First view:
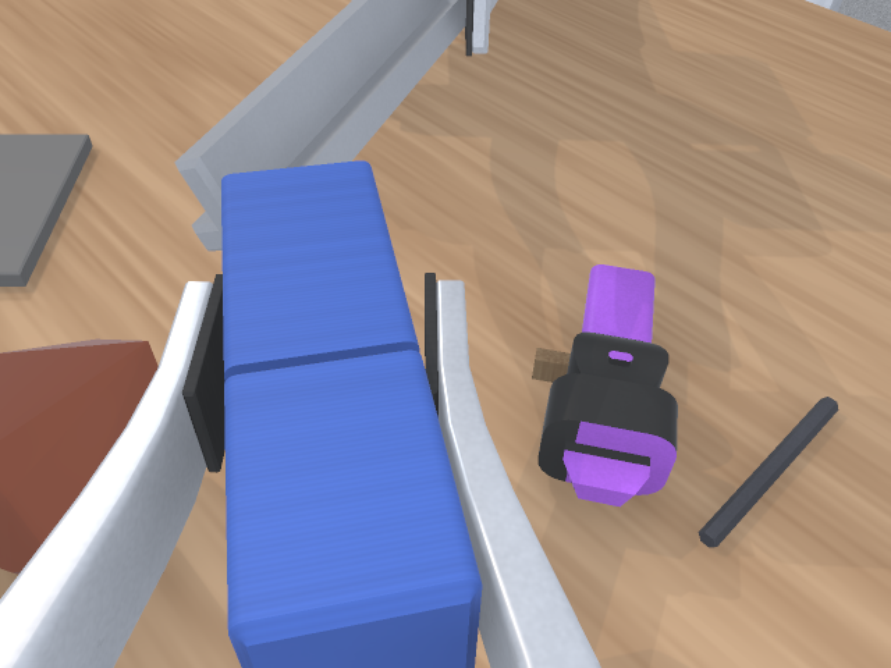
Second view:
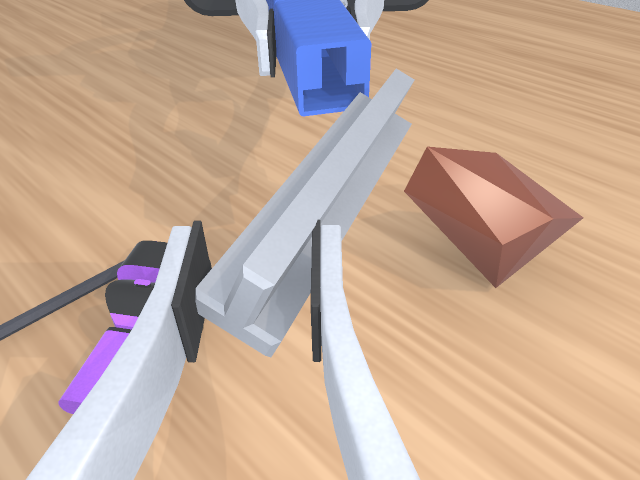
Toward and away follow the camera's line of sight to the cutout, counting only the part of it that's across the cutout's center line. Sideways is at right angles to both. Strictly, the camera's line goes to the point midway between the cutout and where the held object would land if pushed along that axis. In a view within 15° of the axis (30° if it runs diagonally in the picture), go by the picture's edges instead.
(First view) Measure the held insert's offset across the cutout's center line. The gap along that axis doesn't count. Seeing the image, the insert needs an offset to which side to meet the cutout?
The right
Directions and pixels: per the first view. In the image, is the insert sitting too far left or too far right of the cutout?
Left
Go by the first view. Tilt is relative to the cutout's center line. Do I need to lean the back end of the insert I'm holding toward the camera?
No.
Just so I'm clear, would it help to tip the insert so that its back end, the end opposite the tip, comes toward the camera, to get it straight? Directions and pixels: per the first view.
No
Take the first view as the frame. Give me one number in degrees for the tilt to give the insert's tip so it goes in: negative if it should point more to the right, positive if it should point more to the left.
-34°
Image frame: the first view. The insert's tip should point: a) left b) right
b
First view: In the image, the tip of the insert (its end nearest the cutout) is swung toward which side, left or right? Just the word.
left
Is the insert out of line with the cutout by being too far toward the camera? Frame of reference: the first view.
No
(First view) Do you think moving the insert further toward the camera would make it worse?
No
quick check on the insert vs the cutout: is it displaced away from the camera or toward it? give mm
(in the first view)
away from the camera, 4 mm
